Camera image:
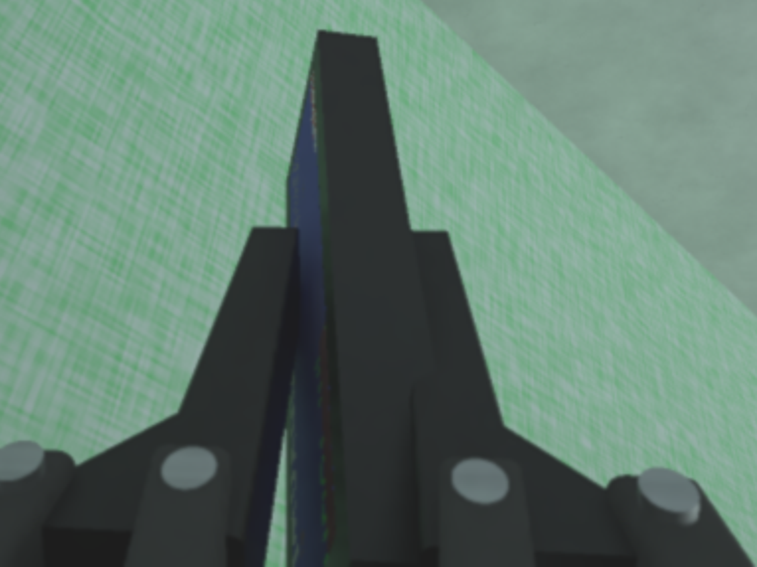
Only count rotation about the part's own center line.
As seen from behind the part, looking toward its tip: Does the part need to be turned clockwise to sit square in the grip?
No
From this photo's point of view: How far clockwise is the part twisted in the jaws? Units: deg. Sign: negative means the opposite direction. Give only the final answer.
12
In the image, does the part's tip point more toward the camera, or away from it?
Away
